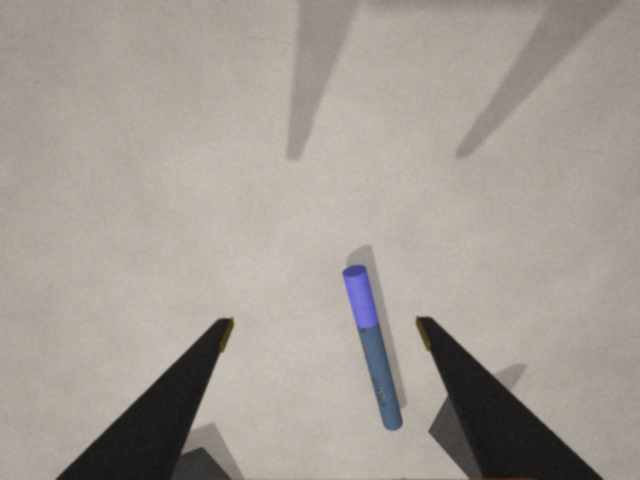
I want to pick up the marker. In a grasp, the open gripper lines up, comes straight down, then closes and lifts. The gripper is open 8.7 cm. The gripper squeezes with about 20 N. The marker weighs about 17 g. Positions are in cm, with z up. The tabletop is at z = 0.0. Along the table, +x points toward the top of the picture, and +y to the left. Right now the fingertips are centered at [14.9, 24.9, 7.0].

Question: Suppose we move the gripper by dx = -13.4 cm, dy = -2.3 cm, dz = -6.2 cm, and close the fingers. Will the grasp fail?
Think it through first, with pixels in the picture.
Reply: Open fingertips: [297, 415] and [406, 415]
Their height above the table: 0.8 cm
Way in: clear.
The fingers overlap it by 0.9 cm from their tips.
Width at the pads: 1.5 cm
Once gripped, the pads press on it head-on.
Weight: about 17 g
Center of mass: [375, 353], 6.4 cm horizontally from the middle of where it's gripped
The pads can hold that.
Answer: No.
